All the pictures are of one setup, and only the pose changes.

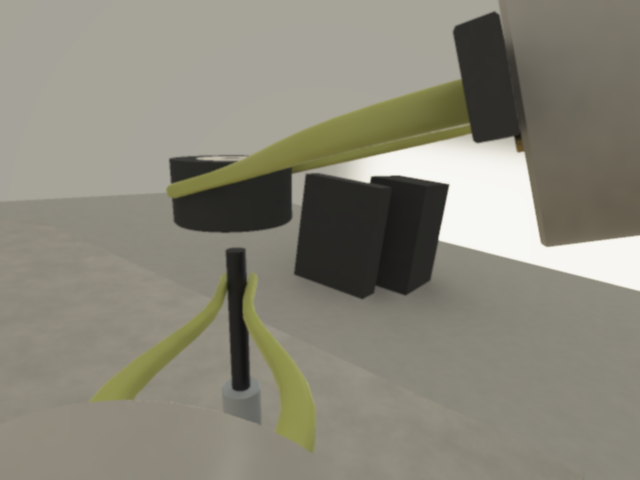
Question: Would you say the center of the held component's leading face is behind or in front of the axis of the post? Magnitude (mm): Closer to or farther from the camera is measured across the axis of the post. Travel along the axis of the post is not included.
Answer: 0.0 mm
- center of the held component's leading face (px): [234, 220]

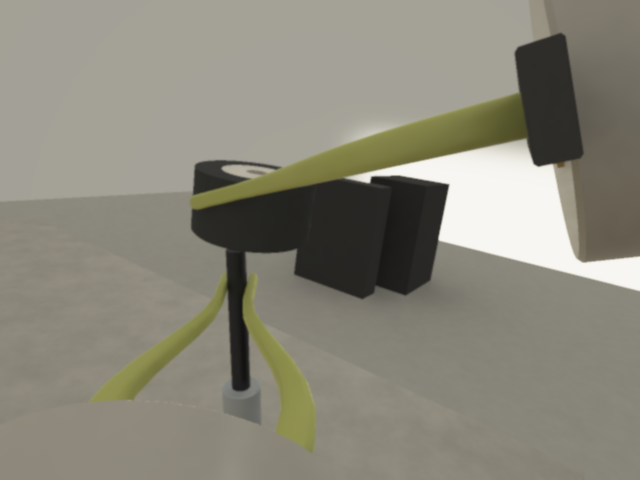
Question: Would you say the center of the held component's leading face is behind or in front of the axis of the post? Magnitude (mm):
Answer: 2.7 mm in front
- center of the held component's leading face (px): [250, 232]

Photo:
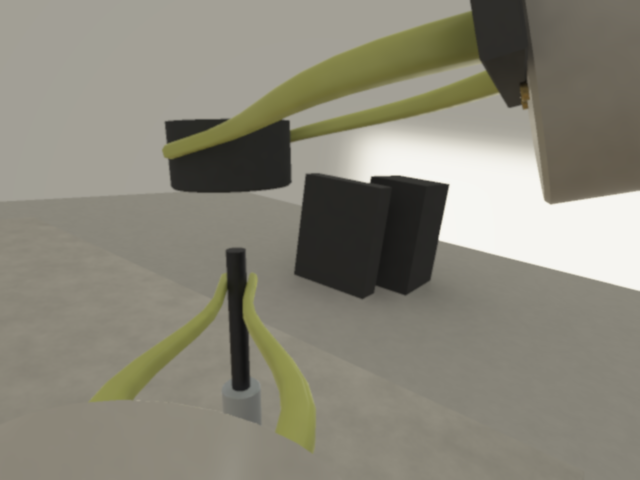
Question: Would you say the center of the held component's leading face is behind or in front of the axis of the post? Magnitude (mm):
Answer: 0.0 mm
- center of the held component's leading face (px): [232, 185]

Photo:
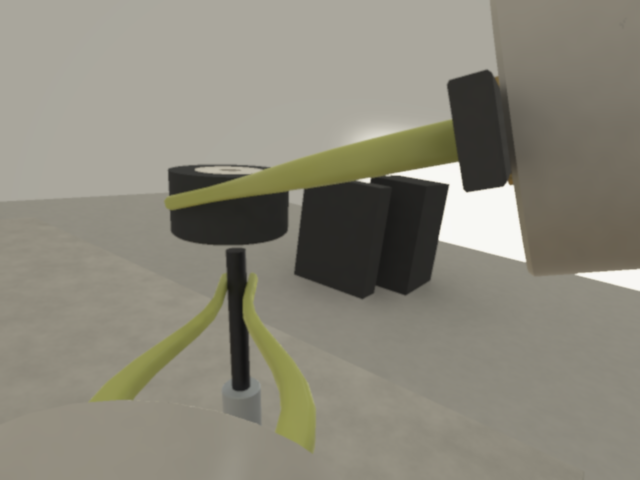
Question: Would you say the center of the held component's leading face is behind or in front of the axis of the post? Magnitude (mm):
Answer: 1.1 mm behind
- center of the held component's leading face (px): [231, 230]

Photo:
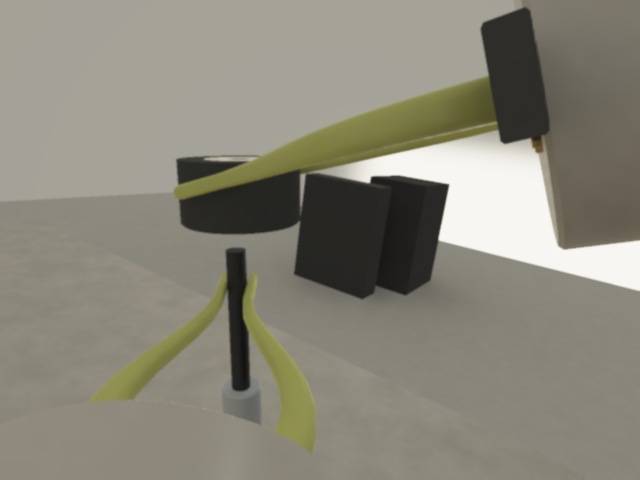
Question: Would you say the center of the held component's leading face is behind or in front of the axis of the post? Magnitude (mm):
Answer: 2.6 mm in front
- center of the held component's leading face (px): [241, 221]

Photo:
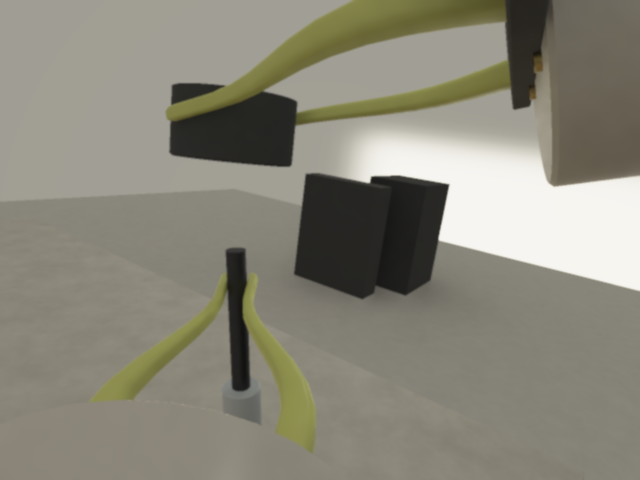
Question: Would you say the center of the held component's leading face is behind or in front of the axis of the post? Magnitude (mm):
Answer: 0.0 mm
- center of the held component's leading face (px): [232, 161]

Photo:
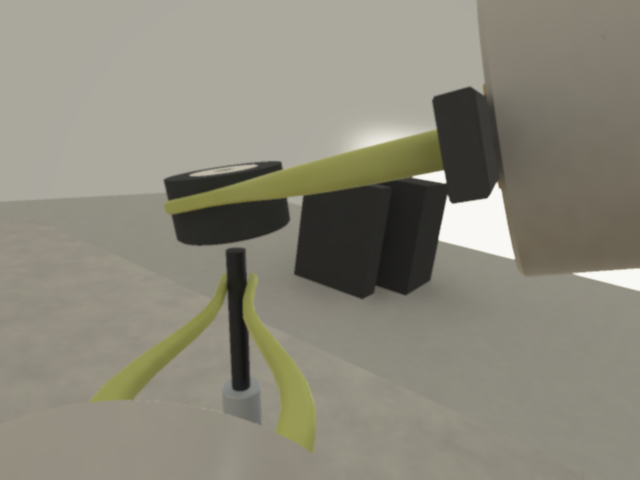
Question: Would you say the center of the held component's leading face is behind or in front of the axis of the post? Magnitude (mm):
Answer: 3.3 mm behind
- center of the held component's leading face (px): [235, 229]

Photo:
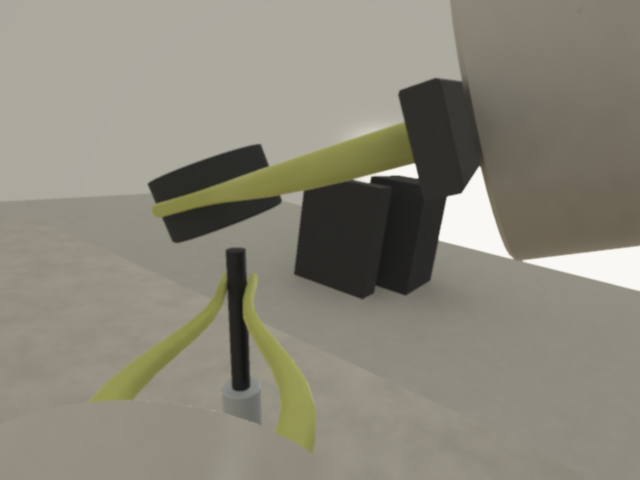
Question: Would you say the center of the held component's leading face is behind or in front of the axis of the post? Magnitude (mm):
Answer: 1.2 mm behind
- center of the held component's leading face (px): [229, 222]
